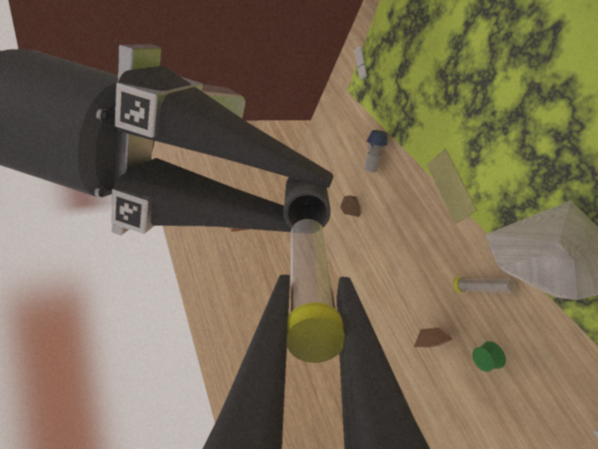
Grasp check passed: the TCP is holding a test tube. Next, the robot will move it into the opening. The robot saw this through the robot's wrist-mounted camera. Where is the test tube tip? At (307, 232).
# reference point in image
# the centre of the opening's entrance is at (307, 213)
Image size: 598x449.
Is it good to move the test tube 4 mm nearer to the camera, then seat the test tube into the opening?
Yes. It's already straight, so go ahead.
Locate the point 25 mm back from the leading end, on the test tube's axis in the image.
(309, 266)
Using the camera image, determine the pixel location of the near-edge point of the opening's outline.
(306, 194)
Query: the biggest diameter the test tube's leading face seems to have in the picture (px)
29 px
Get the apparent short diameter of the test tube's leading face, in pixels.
26 px
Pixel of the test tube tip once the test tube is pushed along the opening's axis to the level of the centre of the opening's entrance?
(306, 222)
